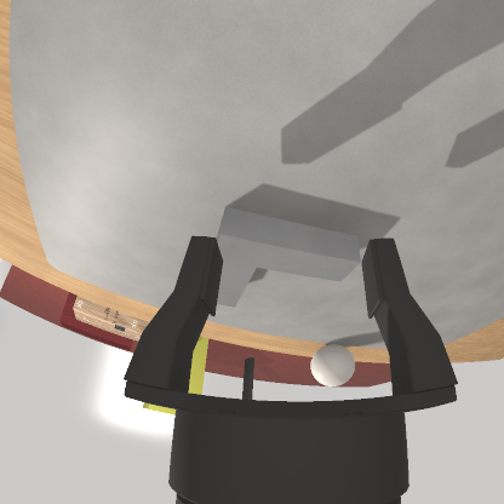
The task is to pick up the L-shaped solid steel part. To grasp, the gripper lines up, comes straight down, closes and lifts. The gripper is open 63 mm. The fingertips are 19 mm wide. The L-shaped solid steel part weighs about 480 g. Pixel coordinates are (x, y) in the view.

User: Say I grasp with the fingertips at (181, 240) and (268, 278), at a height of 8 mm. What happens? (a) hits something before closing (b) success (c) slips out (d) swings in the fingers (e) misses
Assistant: b
